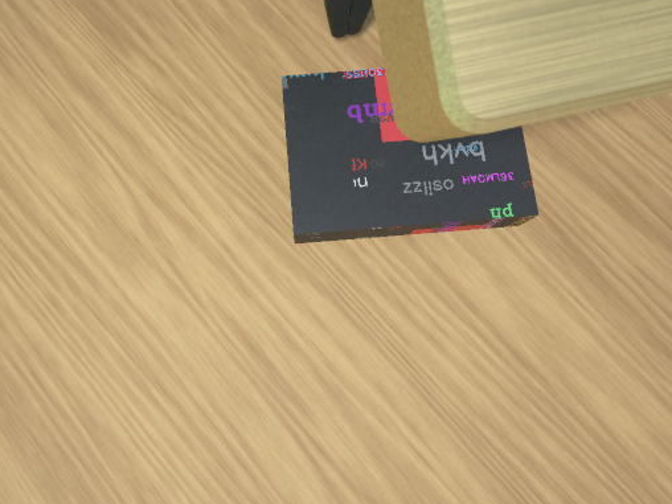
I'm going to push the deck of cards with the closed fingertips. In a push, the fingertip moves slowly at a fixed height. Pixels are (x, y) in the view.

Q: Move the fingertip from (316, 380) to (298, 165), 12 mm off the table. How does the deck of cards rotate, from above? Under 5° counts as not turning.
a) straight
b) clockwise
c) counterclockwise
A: b
